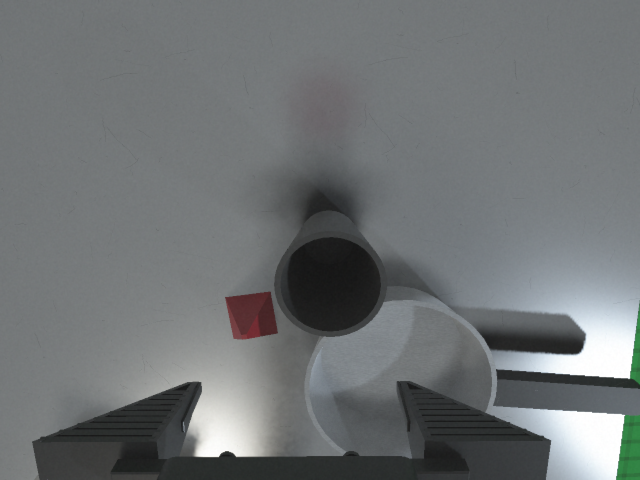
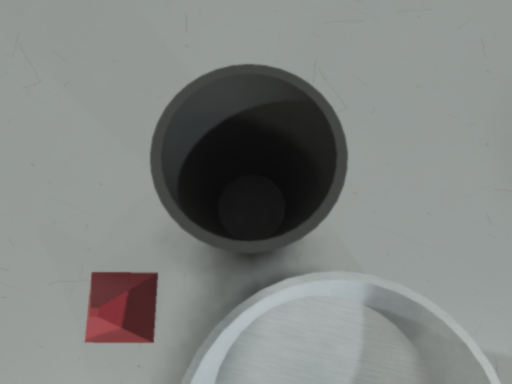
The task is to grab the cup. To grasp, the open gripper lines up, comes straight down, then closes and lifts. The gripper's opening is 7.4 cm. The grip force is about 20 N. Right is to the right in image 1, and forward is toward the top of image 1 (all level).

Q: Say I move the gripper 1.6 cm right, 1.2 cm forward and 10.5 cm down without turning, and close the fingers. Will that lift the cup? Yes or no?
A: Yes

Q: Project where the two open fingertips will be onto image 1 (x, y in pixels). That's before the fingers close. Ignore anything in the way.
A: [272, 267] and [399, 266]

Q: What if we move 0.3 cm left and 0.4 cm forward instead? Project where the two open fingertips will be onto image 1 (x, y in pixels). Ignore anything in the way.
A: [193, 377] and [388, 377]

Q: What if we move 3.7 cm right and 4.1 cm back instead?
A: [300, 476] and [484, 476]

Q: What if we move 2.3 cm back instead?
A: [205, 438] and [393, 438]

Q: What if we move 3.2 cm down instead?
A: [219, 346] and [386, 346]
